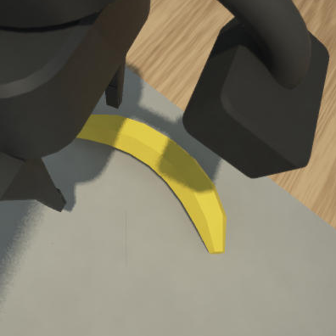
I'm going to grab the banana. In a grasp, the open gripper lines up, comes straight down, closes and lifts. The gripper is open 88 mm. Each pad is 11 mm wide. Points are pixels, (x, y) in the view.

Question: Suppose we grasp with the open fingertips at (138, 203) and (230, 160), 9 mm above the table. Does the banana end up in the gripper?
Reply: Yes
